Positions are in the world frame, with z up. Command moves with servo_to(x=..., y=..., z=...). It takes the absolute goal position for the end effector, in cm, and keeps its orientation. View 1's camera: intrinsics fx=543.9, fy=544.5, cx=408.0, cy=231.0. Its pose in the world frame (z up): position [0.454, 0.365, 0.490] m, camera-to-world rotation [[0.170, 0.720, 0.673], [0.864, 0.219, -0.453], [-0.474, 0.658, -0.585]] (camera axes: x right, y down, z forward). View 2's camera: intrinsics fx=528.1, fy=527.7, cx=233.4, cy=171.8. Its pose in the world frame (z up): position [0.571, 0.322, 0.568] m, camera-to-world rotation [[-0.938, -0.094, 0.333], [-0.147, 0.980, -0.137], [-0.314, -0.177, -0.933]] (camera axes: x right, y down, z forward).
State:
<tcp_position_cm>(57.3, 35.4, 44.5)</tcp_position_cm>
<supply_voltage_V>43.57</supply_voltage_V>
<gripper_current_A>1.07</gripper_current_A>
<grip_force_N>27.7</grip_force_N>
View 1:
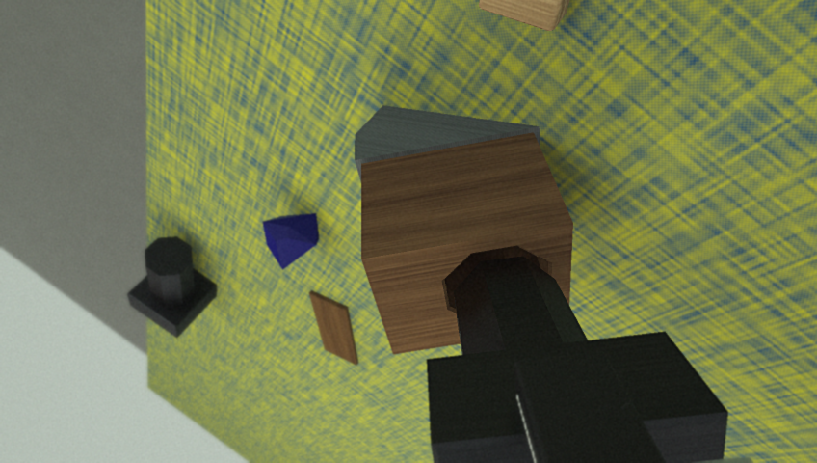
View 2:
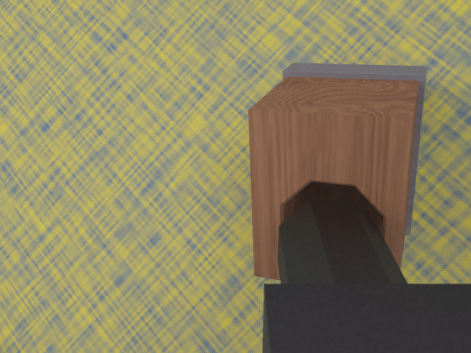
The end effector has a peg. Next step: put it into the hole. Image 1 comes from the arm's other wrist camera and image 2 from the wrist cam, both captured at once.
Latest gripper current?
1.07 A
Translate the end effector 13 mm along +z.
servo_to(x=57.3, y=35.4, z=45.8)
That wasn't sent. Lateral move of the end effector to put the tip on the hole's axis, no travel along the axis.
servo_to(x=57.3, y=35.3, z=44.6)
